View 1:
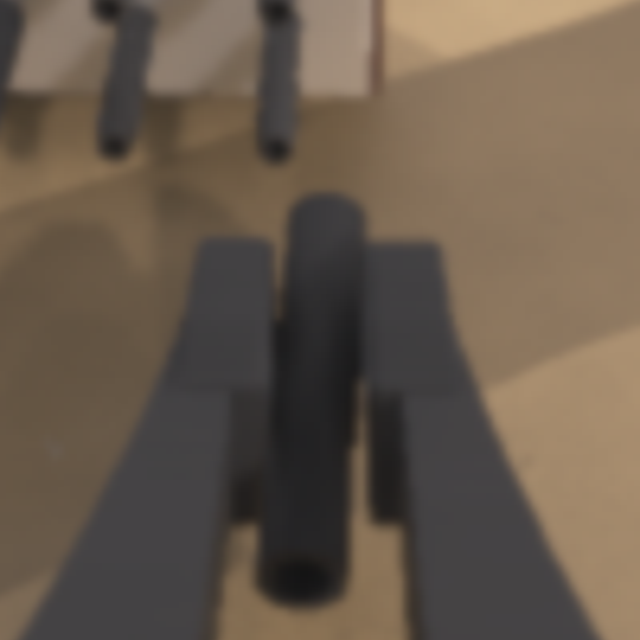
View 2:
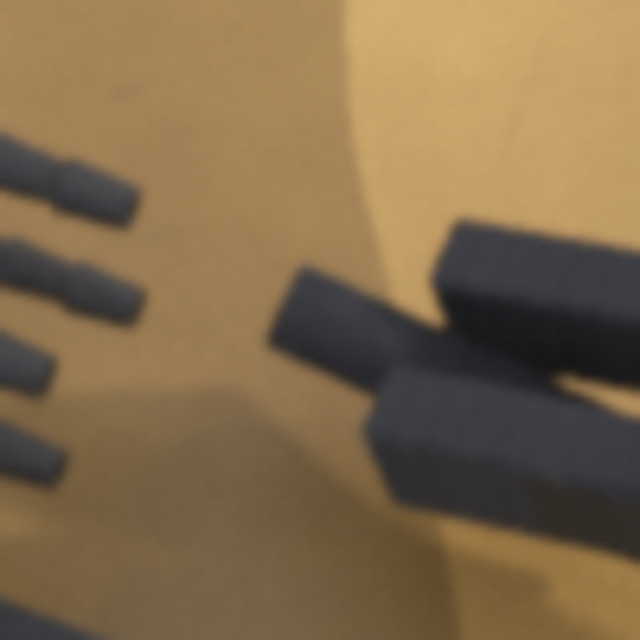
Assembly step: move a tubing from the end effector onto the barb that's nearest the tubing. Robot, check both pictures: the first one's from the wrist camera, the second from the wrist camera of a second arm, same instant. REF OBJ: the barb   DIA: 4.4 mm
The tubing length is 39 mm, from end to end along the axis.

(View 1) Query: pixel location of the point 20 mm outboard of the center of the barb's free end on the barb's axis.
(267, 284)

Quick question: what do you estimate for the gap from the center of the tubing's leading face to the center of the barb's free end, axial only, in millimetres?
10.0 mm

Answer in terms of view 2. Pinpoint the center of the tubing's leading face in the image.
(283, 304)

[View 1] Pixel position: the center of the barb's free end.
(275, 151)

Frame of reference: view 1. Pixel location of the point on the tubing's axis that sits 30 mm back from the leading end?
(307, 487)

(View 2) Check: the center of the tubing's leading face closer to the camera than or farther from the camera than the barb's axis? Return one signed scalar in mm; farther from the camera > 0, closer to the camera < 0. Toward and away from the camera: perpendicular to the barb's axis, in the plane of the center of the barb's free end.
+2.6

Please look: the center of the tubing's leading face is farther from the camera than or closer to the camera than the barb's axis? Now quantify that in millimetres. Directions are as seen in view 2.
Farther, 2.6 mm

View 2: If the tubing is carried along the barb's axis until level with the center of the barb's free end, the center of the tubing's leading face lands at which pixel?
(164, 261)

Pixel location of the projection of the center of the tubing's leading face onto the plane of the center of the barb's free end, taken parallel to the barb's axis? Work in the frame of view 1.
(328, 155)

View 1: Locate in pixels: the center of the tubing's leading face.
(327, 218)

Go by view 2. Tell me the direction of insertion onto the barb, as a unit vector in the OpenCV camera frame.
[-0.92, -0.35, 0.20]

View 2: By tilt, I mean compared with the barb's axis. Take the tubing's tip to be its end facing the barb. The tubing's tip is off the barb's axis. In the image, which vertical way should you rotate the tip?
Down

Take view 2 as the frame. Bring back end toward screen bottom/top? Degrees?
Toward screen top, 5.3°

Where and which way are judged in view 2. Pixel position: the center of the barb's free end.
(138, 310)

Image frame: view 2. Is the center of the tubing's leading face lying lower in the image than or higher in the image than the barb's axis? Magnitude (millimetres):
Higher, 4.2 mm

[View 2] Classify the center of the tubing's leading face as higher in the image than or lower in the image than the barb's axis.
Higher

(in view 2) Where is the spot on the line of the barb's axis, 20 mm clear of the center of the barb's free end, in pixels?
(380, 398)
